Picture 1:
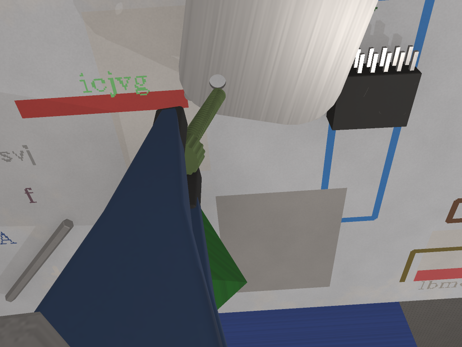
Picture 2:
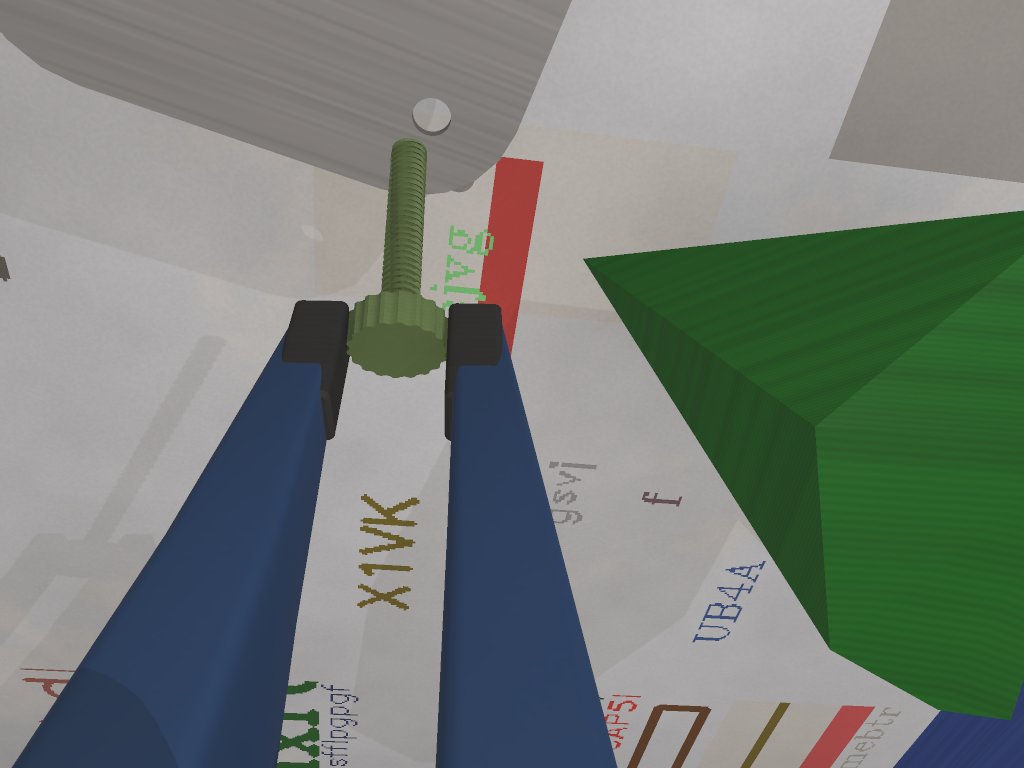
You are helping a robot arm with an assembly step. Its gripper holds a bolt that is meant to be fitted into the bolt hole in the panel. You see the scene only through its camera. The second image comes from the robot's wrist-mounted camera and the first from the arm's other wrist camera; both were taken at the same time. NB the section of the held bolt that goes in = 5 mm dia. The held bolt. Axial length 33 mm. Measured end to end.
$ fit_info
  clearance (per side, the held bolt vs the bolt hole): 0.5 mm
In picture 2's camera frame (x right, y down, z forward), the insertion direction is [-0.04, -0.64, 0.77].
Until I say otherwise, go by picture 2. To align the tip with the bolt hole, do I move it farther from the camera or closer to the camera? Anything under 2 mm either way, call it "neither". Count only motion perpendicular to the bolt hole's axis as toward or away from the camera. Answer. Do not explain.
neither
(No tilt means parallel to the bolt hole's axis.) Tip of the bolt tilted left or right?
Left
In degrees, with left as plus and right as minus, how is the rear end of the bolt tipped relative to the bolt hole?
-3°
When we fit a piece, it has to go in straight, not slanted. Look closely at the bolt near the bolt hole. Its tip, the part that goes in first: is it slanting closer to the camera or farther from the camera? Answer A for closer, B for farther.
A
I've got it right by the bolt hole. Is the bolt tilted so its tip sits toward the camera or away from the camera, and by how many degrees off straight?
Tip toward the camera, 19°
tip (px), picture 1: (218, 94)
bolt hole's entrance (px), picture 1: (217, 82)
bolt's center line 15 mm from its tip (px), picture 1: (202, 119)
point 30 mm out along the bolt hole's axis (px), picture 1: (218, 128)
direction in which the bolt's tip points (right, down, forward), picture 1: [0.30, -0.65, 0.70]
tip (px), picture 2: (409, 150)
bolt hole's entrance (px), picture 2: (431, 117)
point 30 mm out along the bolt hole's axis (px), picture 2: (421, 211)
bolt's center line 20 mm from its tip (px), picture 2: (402, 263)
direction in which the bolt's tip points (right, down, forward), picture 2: [-0.02, -0.86, 0.51]
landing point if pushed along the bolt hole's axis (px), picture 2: (415, 111)
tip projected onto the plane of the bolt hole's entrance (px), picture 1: (218, 75)
